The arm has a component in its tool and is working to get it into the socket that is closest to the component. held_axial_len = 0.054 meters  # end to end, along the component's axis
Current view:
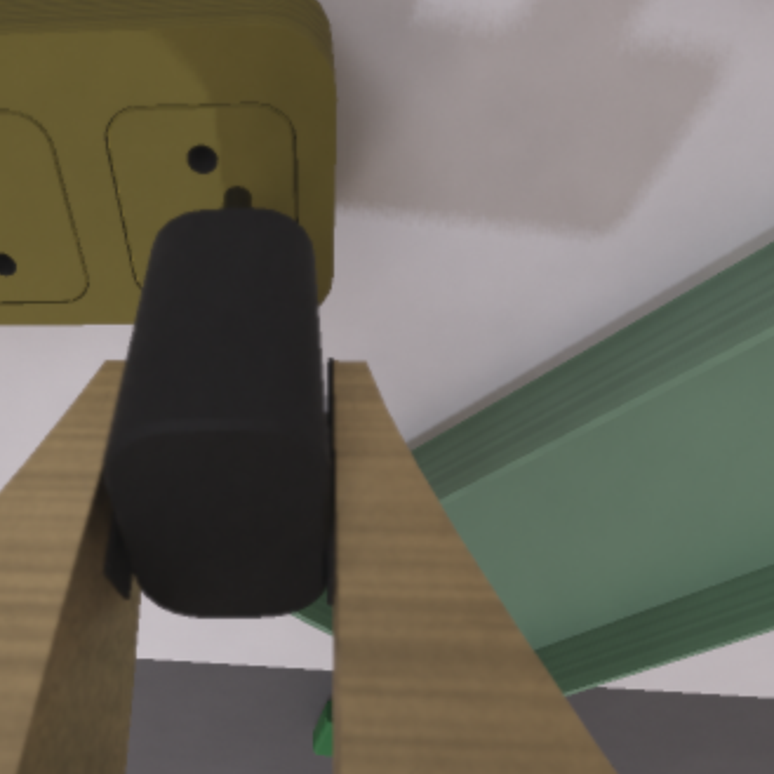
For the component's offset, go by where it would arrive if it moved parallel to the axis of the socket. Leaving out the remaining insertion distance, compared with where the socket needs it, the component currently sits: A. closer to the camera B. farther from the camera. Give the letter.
B
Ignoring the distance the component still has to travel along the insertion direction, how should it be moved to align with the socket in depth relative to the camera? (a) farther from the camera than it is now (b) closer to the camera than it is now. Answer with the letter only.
b
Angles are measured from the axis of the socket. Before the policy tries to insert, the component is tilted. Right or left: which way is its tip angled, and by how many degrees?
Left, 2 degrees
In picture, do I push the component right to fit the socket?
No
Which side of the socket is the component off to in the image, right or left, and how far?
Right, 6.3 mm
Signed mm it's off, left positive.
-6.3 mm
